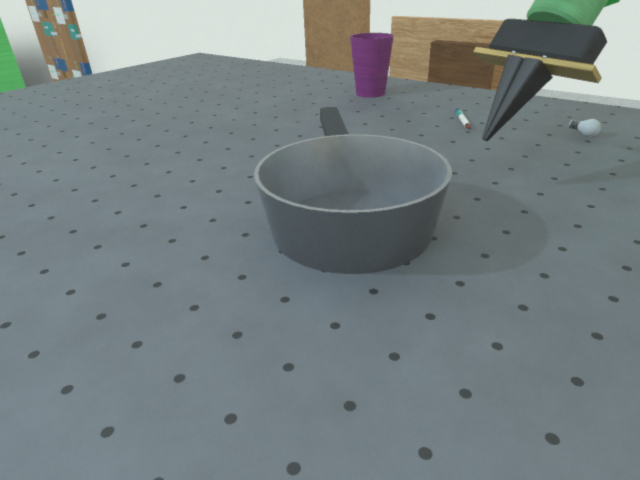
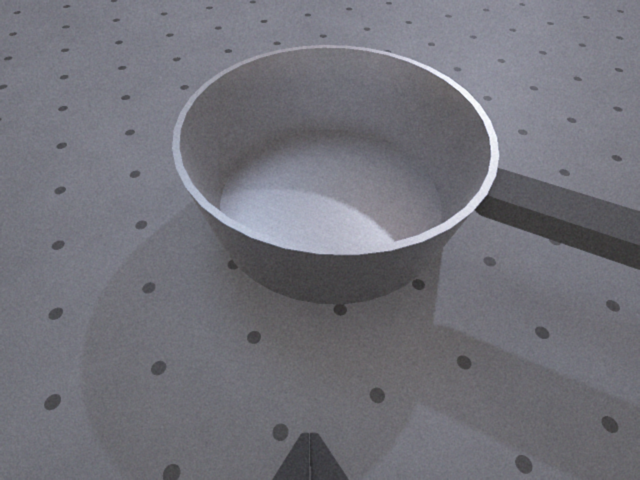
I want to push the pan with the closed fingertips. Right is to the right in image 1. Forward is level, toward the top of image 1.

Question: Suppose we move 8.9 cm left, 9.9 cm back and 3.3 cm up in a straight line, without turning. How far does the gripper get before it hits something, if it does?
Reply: All the way
